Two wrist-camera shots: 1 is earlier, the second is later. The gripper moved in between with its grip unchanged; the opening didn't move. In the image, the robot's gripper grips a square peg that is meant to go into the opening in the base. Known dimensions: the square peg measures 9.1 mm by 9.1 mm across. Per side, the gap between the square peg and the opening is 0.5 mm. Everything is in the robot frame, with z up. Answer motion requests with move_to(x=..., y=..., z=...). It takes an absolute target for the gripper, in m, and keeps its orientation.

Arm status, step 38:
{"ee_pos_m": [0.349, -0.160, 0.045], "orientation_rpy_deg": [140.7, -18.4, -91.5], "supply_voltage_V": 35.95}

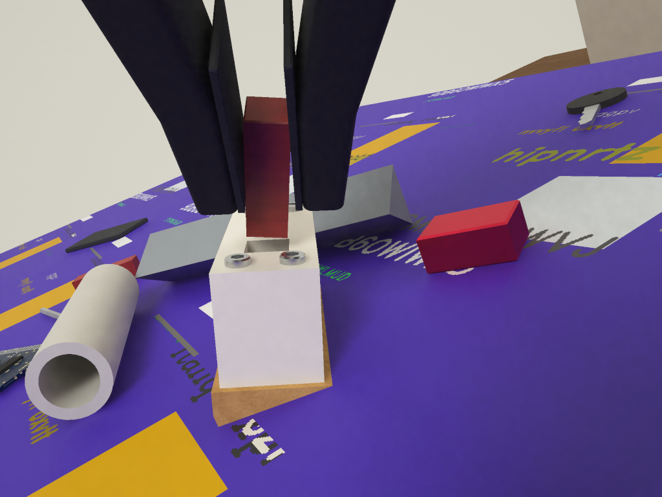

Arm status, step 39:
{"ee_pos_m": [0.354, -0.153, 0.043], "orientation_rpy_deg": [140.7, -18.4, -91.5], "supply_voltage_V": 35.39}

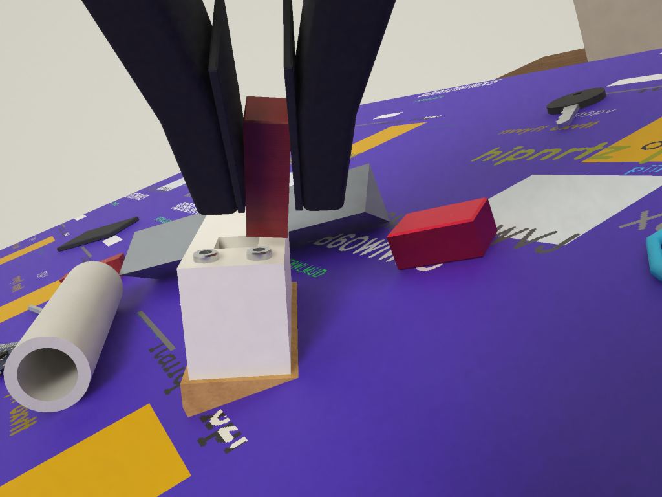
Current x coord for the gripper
0.354

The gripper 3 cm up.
move_to(x=0.354, y=-0.153, z=0.073)
